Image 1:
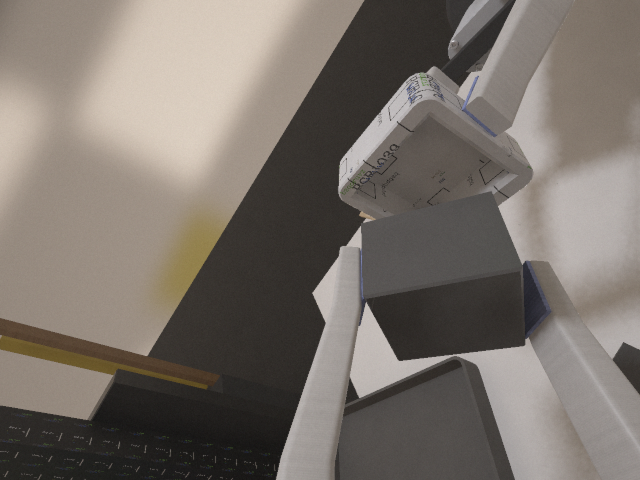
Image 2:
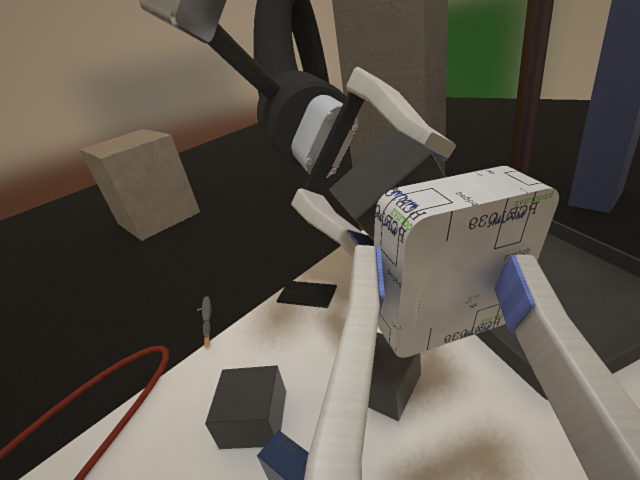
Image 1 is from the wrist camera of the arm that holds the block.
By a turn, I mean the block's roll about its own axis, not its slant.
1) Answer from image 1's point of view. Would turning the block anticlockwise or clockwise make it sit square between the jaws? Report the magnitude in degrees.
Clockwise, 25 degrees
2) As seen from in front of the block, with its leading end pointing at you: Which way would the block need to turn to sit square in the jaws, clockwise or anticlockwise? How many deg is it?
Anticlockwise, 25 degrees
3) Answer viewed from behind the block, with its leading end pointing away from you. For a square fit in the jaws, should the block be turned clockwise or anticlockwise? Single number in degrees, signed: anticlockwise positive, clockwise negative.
-25
